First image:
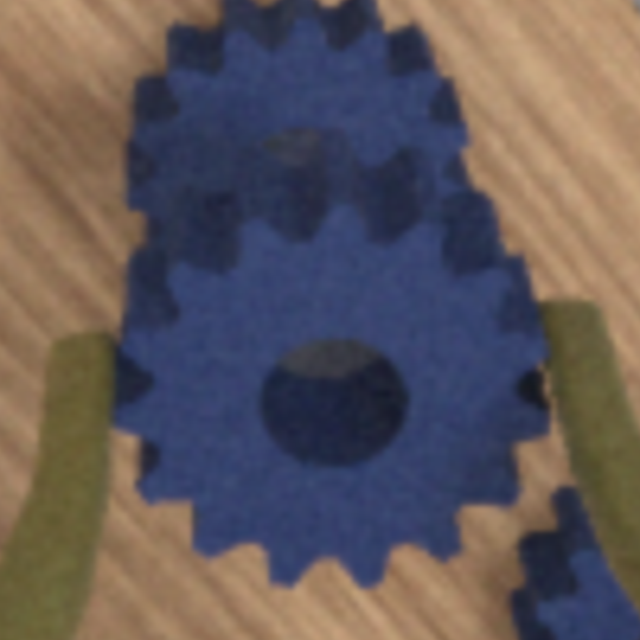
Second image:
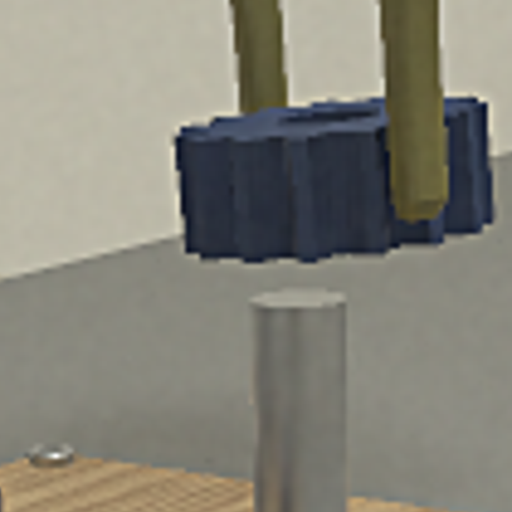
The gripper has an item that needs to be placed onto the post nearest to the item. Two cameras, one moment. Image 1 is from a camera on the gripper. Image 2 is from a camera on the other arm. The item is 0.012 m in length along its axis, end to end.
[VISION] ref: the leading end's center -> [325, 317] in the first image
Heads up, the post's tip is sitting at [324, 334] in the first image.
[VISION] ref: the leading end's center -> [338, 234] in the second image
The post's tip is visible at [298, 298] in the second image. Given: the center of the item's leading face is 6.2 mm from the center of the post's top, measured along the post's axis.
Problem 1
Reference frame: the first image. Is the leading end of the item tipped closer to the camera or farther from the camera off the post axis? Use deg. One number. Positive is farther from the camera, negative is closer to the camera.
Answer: -4.0
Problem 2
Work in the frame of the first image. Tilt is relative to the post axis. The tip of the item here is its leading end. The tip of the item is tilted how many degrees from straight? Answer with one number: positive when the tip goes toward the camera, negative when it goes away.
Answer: +4.0°
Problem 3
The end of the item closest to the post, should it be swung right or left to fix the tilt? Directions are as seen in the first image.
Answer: It should be swung left.
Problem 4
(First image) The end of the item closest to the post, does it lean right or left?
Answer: It leans right.
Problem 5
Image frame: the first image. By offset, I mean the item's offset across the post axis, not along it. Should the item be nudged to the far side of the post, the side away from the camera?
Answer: Yes
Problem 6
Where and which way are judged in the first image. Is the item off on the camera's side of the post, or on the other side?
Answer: the camera's side
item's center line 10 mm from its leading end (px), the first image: [332, 389]
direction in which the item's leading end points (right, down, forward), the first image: [-0.02, -0.31, 0.95]
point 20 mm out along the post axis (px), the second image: [295, 99]
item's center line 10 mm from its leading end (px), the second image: [330, 135]
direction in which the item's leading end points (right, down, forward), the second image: [0.11, 0.96, 0.25]
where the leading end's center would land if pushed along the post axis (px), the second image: [339, 294]
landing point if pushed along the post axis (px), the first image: [320, 281]
